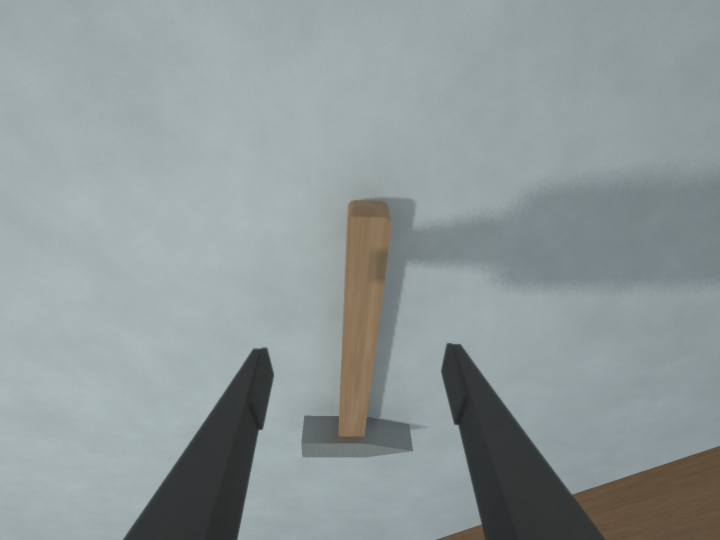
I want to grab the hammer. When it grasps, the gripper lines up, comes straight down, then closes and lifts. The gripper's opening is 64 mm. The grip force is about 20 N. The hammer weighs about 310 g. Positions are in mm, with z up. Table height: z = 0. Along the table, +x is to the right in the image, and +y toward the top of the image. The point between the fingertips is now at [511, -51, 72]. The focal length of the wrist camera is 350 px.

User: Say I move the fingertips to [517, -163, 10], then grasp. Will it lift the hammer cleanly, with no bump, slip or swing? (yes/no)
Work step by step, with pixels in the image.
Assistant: Open fingertips: [320, 391] and [410, 389]
Their height above the table: 10 mm
Way in: clear.
The fingers overlap it by 7 mm from their tips.
Width at the pads: 22 mm
Once gripped, the pads press on it head-on.
Weight: about 310 g
Center of mass: [348, 427], 48 mm horizontally from the middle of where it's gripped
The pads can hold that.
Answer: yes

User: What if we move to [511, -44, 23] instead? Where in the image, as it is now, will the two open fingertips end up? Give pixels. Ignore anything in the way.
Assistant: [287, 265] and [423, 262]

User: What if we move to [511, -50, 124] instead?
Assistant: [233, 523] and [487, 516]

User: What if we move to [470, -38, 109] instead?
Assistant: [80, 447] and [325, 441]
